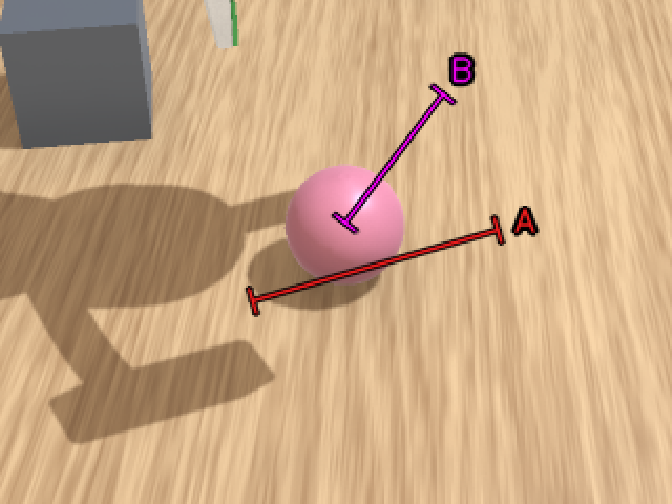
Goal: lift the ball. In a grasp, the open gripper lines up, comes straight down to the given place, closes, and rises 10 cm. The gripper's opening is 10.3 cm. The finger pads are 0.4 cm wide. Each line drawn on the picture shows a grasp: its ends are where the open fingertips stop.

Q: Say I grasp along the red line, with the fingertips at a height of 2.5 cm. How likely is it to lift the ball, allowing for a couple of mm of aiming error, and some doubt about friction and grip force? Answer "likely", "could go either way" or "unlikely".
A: unlikely
